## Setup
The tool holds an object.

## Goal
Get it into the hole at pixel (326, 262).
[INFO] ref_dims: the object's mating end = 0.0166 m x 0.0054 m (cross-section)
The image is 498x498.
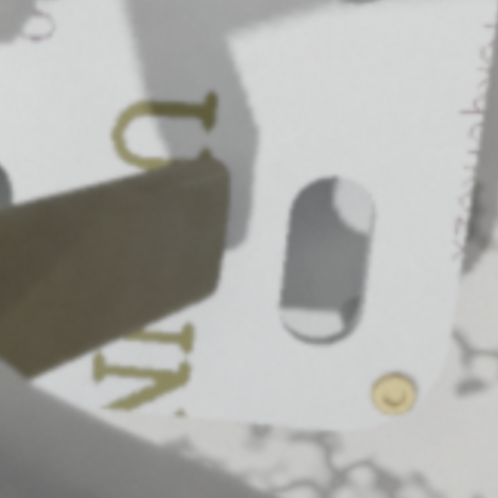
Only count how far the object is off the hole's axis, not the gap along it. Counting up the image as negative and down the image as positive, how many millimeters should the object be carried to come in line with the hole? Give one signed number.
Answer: +5.7 mm
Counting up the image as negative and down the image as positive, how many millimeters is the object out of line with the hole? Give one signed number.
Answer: -5.7 mm
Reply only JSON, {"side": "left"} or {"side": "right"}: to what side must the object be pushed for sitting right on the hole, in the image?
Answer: {"side": "right"}
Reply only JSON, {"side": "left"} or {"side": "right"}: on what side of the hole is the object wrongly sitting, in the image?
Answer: {"side": "left"}
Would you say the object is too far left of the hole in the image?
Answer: Yes
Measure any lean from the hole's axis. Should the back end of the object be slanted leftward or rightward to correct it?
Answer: It should be slanted rightward.
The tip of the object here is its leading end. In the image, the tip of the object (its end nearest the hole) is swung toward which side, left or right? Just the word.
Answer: right
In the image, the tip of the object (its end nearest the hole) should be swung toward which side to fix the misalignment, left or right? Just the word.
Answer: left
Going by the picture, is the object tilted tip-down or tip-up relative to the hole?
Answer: tip-down
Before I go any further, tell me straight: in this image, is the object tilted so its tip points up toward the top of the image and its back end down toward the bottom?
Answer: No
